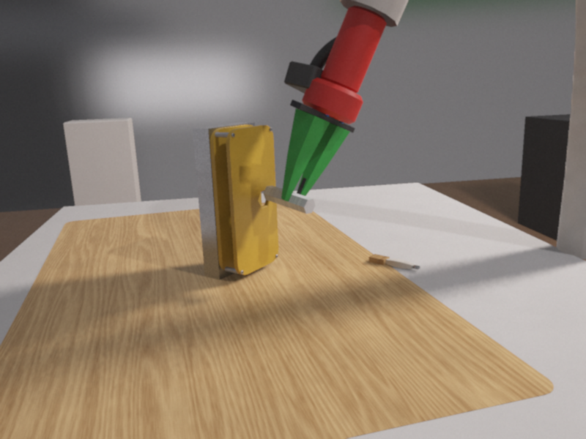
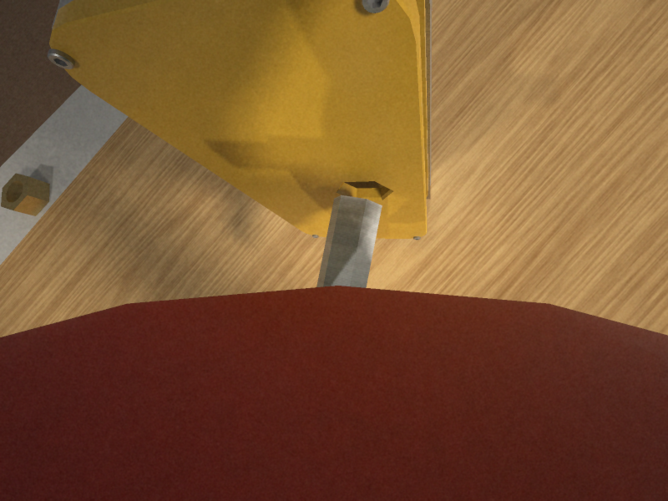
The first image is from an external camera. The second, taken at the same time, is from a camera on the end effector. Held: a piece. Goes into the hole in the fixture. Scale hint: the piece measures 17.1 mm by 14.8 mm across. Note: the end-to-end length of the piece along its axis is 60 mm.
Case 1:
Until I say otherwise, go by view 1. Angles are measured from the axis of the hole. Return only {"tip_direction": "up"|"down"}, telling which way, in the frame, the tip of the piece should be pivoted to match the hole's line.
{"tip_direction": "down"}

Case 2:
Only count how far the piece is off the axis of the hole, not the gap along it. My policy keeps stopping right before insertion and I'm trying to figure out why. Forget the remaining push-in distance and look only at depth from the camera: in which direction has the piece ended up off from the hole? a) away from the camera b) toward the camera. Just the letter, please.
b

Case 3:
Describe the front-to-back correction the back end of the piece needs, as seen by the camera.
Leaning away from the camera
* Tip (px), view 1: [268, 192]
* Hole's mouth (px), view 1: [264, 198]
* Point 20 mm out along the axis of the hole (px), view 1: [279, 200]
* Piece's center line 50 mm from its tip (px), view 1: [302, 203]
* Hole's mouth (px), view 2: [364, 191]
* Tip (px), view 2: [357, 201]
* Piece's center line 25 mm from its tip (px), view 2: [343, 273]
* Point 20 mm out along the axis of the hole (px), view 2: [360, 244]
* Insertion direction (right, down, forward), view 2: [0.08, -0.98, 0.19]
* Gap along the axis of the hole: 6.7 mm
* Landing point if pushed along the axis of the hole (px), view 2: [359, 183]
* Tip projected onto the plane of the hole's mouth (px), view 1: [264, 192]

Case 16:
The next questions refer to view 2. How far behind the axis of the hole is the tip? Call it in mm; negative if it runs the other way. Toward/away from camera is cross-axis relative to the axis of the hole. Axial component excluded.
-7.5

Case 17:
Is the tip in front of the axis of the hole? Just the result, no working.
Yes
